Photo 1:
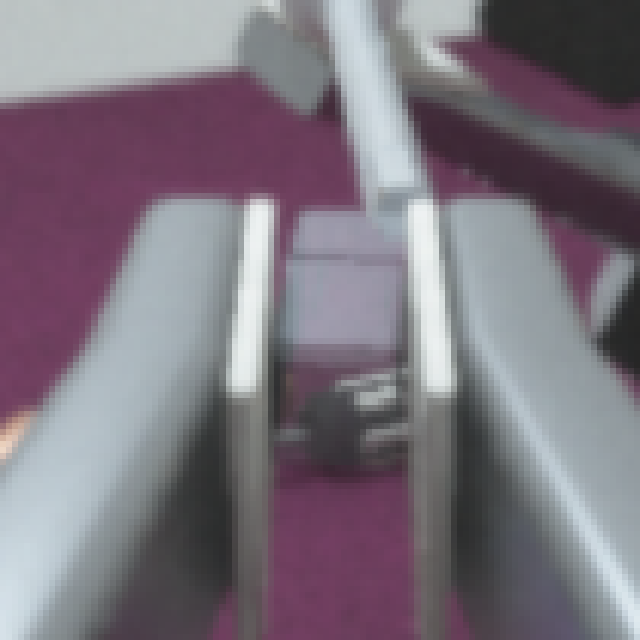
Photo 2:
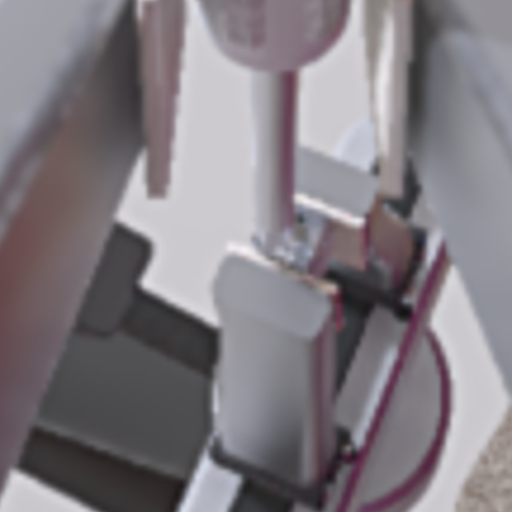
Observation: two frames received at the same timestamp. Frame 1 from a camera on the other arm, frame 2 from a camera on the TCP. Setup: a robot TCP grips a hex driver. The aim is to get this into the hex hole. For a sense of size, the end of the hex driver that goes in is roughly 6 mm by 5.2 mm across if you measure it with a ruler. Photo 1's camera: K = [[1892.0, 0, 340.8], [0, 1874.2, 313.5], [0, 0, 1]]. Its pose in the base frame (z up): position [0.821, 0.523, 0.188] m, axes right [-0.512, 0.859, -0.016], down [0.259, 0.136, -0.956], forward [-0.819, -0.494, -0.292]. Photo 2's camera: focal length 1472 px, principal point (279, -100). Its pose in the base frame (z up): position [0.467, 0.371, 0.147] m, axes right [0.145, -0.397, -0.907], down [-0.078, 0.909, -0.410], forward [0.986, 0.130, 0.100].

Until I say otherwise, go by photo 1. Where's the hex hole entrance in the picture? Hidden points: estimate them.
(356, 269)
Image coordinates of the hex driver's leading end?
(402, 214)
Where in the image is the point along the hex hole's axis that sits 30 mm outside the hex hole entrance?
(380, 137)
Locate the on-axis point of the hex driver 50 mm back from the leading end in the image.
(361, 58)
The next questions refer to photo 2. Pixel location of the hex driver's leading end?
(274, 233)
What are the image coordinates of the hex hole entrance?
(289, 228)
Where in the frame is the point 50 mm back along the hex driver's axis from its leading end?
(274, 115)
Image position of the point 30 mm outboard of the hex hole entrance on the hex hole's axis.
(269, 189)
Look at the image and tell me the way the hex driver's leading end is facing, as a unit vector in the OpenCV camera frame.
[0.00, 0.49, 0.87]
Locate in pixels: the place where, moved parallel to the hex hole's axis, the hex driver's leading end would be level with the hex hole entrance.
(282, 246)
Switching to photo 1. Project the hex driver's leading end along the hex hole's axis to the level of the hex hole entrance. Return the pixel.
(394, 271)
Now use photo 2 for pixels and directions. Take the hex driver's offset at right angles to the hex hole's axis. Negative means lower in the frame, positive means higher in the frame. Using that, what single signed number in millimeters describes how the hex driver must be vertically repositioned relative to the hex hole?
+2.8 mm
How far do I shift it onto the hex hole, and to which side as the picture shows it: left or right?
1.1 mm to the right
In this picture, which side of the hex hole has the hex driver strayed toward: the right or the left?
It has strayed toward the left.
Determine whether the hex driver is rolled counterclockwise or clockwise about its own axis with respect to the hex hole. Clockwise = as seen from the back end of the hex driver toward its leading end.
Counterclockwise
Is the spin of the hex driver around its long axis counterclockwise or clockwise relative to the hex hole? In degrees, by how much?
Counterclockwise, 23.8°
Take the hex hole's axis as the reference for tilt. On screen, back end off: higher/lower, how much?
Higher, 6.3°
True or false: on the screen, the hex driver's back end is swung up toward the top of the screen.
True
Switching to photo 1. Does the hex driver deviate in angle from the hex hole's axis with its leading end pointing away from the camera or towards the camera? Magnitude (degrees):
Towards, 4.0°
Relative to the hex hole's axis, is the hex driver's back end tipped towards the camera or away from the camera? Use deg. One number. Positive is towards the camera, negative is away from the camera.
-4.0
